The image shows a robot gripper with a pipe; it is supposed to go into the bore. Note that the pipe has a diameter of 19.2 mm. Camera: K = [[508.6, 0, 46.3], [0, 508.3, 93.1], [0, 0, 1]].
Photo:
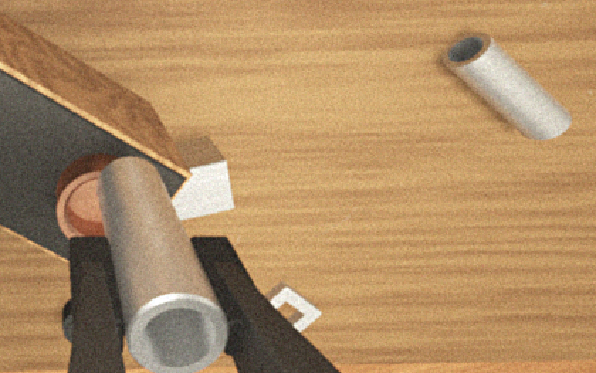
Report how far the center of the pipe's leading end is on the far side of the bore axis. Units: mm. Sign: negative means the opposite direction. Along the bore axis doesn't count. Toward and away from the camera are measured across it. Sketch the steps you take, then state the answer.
Leading end at (128, 186), bore at (102, 211)
Gap along the axis ≈ 6.4 mm
Pushed straight in, it lands at (125, 176)
Its miss has a component of 29.3 px toward the camera
Scale that way ≈ 2.85 px/mm
Offset = 29.3 / 2.85 = 10.3 mm
Answer: -10.3
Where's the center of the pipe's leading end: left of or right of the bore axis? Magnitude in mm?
Right, 9.6 mm
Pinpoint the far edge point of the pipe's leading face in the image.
(135, 214)
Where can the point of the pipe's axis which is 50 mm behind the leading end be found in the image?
(168, 307)
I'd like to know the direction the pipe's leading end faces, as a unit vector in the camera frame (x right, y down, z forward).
[-0.01, -0.31, 0.95]
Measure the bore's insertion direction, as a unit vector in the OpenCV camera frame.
[0.00, -0.31, 0.95]
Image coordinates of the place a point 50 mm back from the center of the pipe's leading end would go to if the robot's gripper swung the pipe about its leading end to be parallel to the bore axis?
(166, 307)
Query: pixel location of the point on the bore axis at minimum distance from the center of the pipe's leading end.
(104, 223)
